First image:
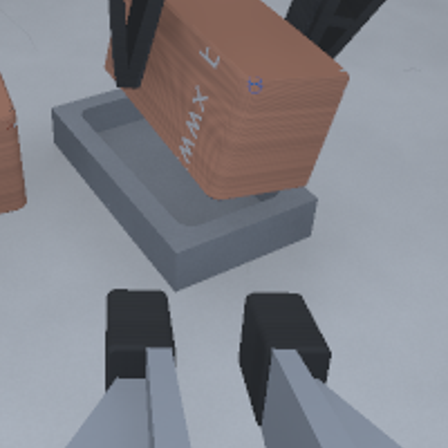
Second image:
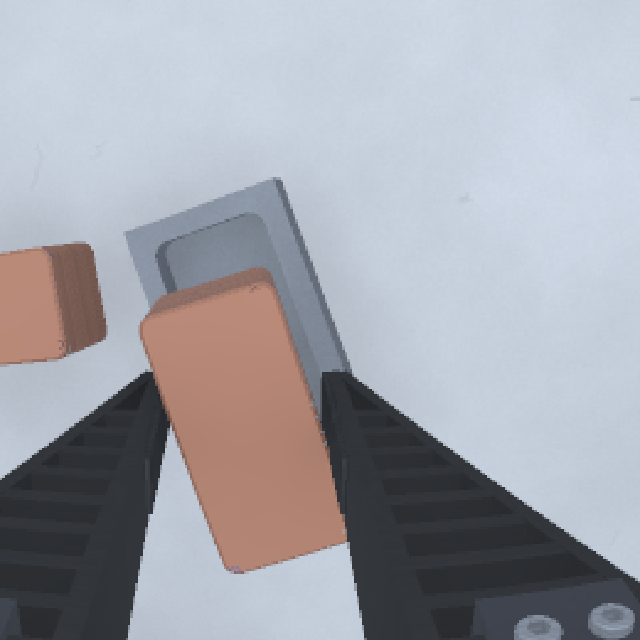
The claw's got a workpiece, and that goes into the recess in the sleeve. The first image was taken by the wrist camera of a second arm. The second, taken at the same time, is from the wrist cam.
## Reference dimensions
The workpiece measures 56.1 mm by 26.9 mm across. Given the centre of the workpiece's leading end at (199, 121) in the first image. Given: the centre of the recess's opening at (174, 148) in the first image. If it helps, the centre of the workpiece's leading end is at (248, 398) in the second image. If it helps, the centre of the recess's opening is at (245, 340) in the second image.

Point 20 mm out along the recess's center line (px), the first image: (176, 80)
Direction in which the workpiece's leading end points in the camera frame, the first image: [-0.22, 0.73, 0.64]
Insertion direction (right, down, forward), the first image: [-0.03, 0.74, 0.67]
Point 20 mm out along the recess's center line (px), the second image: (226, 356)
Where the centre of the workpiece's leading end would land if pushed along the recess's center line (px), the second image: (260, 384)
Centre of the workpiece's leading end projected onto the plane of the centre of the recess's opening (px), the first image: (196, 171)
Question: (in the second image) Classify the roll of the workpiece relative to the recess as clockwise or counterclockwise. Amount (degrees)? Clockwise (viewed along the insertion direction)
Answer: Clockwise, 2.3°
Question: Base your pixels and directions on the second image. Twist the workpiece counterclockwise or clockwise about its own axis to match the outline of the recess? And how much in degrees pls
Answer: Counterclockwise, 2.3°
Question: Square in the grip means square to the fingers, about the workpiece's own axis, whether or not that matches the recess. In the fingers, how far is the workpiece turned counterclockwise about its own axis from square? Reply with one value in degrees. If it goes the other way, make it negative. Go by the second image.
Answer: +18.0
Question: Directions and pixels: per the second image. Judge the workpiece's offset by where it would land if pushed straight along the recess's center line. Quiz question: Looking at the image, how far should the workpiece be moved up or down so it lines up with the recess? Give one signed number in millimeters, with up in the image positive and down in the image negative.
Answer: +11 mm
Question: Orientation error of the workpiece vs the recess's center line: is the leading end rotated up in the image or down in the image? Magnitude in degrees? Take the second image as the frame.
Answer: Up, 1.2°
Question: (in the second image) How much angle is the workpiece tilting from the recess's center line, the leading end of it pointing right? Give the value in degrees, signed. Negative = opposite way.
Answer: -11.2
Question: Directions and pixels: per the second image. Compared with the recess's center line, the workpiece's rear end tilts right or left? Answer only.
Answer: Right
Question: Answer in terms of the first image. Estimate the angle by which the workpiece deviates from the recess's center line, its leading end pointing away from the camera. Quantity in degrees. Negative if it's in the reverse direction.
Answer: -1.3
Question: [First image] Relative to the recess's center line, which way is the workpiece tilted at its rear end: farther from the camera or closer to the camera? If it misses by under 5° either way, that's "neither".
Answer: neither
